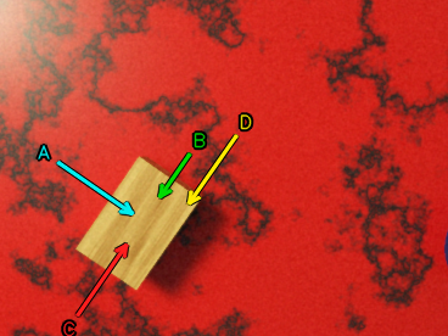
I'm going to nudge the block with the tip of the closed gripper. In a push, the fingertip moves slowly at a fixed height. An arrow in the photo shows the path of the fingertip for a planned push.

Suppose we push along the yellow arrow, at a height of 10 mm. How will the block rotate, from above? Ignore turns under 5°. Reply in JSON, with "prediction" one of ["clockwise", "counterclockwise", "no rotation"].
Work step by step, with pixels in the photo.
The push goes from (236, 136) to (189, 202).
In the photo, it goes mostly down.
The center of mass is at (141, 220).
The push's line passes right of the center of mass.
Pushing down, right of the center of mass, turns it clockwise.
Answer: {"prediction": "clockwise"}
